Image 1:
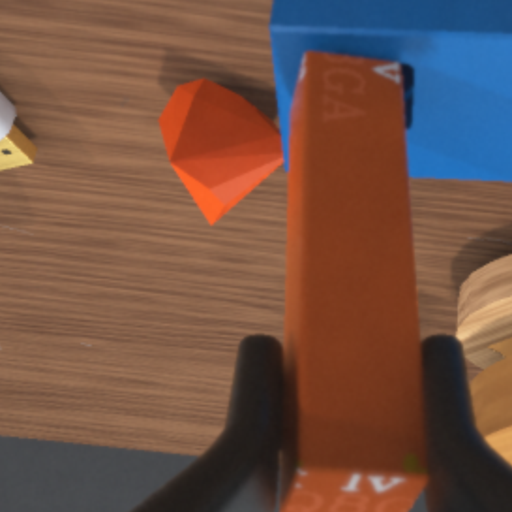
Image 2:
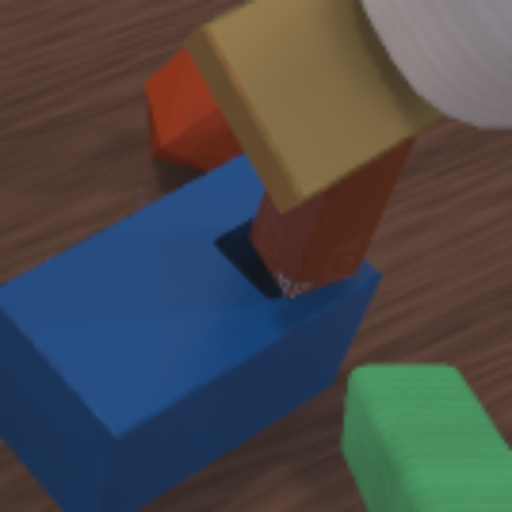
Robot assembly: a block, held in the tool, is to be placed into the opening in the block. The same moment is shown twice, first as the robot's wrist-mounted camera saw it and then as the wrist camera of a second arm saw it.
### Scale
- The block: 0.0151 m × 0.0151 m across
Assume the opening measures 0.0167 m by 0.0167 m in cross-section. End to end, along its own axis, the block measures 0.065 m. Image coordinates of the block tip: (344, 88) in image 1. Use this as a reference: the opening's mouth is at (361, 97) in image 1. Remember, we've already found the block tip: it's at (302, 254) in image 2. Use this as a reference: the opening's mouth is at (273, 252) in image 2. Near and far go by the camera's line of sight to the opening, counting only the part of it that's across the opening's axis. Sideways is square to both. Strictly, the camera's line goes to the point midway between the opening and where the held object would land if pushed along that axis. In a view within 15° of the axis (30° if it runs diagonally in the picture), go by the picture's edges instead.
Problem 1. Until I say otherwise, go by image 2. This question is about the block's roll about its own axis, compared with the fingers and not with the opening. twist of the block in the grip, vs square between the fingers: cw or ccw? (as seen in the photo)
cw
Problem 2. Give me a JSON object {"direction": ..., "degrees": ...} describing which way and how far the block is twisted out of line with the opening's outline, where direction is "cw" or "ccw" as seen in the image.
{"direction": "cw", "degrees": 13}
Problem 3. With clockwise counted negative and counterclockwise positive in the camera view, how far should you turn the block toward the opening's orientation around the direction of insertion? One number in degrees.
+13°
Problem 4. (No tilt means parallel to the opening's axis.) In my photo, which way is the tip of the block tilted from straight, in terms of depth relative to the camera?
Away from the camera
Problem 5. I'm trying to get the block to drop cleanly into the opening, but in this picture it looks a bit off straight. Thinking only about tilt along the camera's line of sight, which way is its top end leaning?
Toward the camera
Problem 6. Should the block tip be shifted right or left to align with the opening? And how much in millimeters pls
Left, 5.0 mm
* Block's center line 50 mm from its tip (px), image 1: (350, 379)
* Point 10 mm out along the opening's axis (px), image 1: (358, 146)
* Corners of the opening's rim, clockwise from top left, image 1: (307, 59), (415, 63), (411, 131), (312, 127)
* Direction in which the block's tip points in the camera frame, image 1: [-0.02, -0.77, 0.64]
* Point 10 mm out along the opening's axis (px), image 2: (286, 217)
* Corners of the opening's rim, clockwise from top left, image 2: (210, 241), (276, 204), (337, 263), (270, 302)
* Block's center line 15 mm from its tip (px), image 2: (321, 206)
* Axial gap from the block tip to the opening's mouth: 2.2 mm
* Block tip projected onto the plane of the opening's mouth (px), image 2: (299, 261)
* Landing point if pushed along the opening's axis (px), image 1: (345, 78)
